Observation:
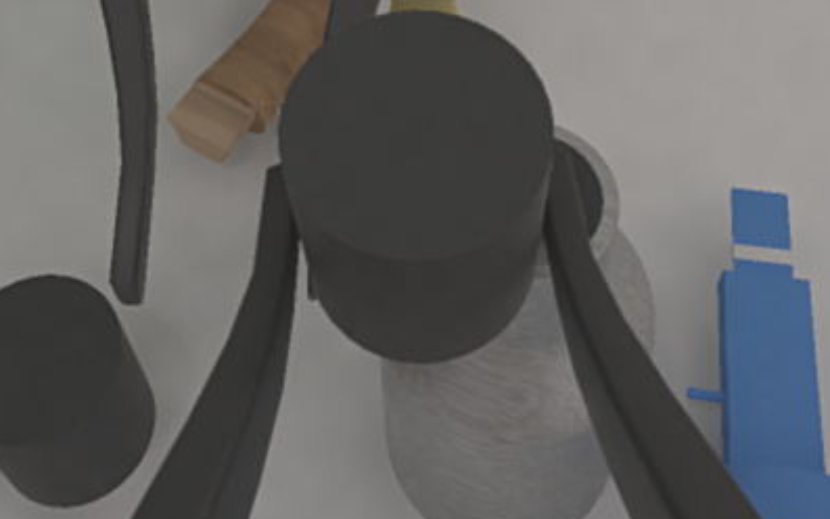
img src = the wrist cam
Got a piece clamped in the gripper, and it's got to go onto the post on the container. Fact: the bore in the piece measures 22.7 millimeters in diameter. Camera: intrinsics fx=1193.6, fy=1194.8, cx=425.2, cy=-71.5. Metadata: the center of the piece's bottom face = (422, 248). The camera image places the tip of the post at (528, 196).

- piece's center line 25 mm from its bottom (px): (417, 149)
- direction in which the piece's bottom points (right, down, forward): [0.02, 0.60, 0.80]
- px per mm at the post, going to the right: 8.4
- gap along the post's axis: 1.4 mm
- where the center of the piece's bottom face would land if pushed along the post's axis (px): (422, 254)

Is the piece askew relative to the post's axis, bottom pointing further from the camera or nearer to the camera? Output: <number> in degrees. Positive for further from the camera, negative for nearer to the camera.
4.6

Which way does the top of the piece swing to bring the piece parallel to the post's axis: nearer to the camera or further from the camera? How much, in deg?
further, 4.6°

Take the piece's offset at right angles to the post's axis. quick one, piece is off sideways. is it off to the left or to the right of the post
to the left

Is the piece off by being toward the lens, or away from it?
Toward the lens, 8.4 mm.
